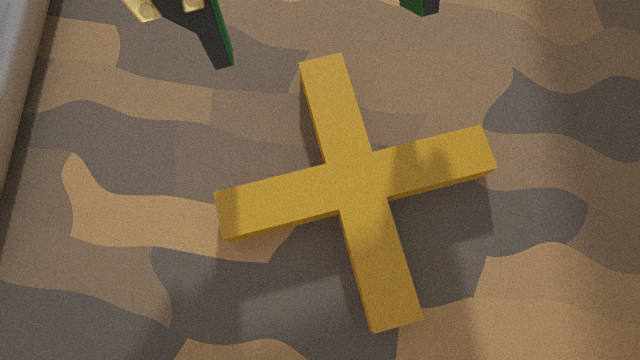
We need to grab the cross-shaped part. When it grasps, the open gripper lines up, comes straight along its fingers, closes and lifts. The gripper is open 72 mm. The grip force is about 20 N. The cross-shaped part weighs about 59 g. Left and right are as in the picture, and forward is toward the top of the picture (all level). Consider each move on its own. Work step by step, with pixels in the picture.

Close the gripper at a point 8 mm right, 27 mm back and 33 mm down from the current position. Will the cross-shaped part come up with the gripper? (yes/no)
Open fingertips: (263, 148) and (414, 108)
Their height above the table: 12 mm
Way in: clear.
The fingers overlap it by 11 mm from their tips.
Width at the pads: 20 mm
Once gripped, the pads press on it head-on.
Weight: about 59 g
Center of mass: (354, 183)
The pads can hold that.
Answer: yes

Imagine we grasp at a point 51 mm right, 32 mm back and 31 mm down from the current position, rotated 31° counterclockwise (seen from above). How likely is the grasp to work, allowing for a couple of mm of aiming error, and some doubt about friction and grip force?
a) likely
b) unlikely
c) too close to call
Open fingertips: (384, 194) and (486, 83)
Their height above the table: 14 mm
Way in: a finger hits the cross-shaped part at (349, 183).
Answer: b

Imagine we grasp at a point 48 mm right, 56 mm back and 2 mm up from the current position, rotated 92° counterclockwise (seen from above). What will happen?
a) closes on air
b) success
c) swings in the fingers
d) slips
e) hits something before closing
Open fingertips: (422, 79) and (502, 268)
Their height above the table: 48 mm
Way in: clear.
Between the pads: nothing. They close 35 mm short of it.
Answer: a

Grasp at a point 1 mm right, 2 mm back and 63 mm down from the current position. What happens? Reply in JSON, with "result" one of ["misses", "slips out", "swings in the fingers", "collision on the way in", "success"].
Open fingertips: (261, 124) and (388, 90)
Their height above the table: -18 mm
Way in: a finger hits the table at (388, 22).
Answer: {"result": "collision on the way in"}

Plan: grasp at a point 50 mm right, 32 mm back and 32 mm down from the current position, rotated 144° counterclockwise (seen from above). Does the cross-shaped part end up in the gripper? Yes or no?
Open fingertips: (358, 112) and (512, 164)
Their height above the table: 13 mm
Way in: a finger hits the cross-shaped part at (333, 134).
Answer: No
